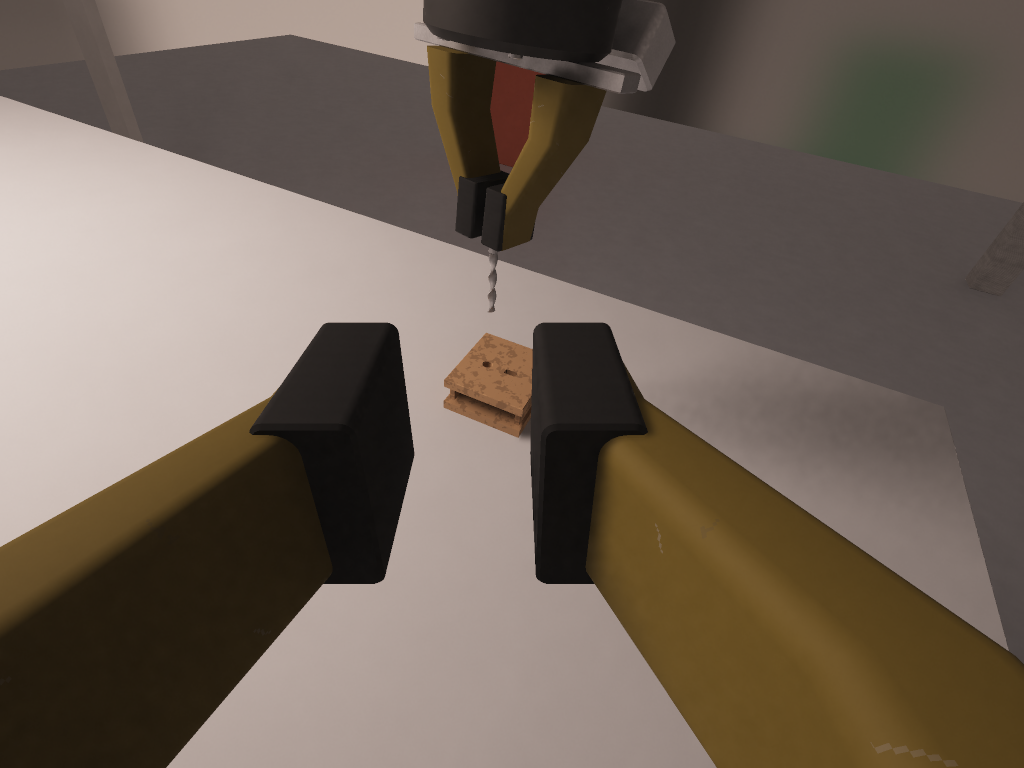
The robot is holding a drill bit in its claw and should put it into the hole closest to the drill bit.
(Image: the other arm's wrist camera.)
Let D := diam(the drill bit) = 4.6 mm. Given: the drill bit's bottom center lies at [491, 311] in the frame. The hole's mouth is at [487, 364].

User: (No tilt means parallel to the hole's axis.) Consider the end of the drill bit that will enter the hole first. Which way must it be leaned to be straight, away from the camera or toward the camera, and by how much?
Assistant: Toward the camera, 5°

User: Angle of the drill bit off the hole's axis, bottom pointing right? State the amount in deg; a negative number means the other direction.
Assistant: 3
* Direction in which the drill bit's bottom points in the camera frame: [-0.06, 0.68, 0.73]
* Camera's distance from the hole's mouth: 30.1 cm

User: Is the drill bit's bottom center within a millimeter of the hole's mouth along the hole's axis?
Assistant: No
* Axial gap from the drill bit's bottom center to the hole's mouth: 37.1 mm
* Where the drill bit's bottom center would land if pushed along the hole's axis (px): [486, 365]
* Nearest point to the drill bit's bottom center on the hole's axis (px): [492, 310]
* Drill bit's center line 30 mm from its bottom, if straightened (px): [496, 259]
